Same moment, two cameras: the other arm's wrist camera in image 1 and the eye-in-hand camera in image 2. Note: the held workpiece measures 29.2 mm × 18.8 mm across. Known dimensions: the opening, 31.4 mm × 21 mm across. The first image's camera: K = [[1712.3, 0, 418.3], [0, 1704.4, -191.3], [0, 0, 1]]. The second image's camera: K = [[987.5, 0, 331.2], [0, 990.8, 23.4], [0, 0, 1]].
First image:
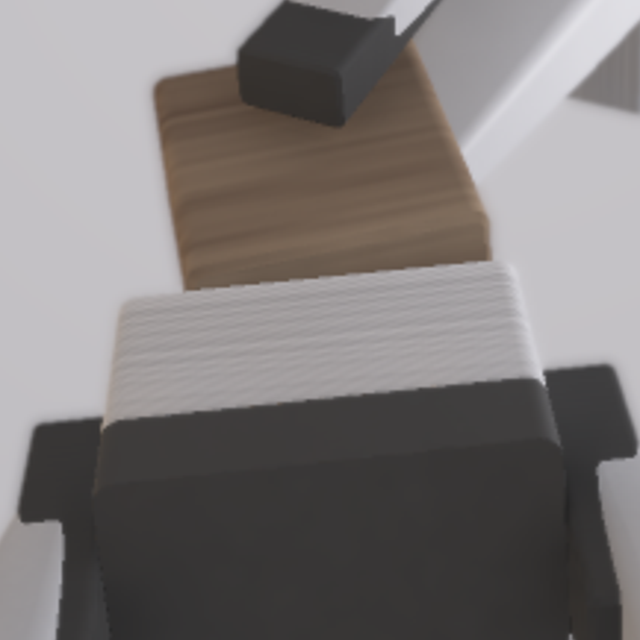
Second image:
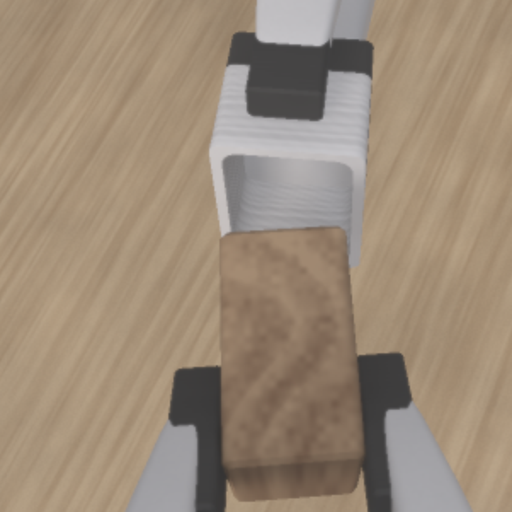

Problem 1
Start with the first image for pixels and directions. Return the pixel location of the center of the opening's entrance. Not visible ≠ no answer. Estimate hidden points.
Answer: (328,396)
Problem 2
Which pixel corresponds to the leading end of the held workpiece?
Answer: (347,319)
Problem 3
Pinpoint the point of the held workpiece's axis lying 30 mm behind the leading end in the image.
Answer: (292,131)
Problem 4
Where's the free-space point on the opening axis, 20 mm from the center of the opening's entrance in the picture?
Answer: (321,271)
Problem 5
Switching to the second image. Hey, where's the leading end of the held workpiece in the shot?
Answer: (284,262)
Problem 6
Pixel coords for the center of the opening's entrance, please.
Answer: (289,211)
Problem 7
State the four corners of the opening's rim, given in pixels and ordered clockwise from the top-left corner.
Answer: (220,152), (353,162), (349,262), (233,253)
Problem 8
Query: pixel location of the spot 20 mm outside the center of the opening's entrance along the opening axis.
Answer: (274,323)
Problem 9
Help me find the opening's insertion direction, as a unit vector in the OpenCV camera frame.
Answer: [0.09, -0.74, 0.67]
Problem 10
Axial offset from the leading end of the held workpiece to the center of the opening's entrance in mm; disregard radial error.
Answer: 10.8 mm
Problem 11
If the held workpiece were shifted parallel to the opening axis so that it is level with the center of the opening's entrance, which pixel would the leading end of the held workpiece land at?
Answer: (291,204)
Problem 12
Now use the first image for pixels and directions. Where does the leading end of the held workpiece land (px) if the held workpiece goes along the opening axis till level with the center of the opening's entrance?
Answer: (353,389)
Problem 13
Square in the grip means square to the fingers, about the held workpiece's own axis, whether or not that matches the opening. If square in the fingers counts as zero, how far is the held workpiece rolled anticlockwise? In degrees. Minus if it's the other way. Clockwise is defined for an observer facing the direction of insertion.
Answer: -1
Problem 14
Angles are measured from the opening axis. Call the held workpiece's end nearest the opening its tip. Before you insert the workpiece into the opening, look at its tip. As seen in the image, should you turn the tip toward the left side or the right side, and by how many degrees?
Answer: The left side, 8 degrees
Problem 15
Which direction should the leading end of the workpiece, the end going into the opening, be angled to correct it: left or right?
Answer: left
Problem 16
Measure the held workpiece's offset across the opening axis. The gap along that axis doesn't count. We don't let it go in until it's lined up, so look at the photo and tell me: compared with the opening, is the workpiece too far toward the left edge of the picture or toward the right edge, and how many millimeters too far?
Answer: Toward the right edge, 2.3 mm
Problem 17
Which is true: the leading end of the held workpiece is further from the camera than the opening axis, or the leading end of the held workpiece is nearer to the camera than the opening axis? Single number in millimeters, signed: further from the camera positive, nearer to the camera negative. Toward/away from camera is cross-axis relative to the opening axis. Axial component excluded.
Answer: -0.5
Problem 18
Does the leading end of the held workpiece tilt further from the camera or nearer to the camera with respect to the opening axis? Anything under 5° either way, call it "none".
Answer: Further
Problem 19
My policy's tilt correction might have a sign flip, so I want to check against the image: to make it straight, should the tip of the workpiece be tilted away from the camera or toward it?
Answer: The tip should be tilted toward the camera.
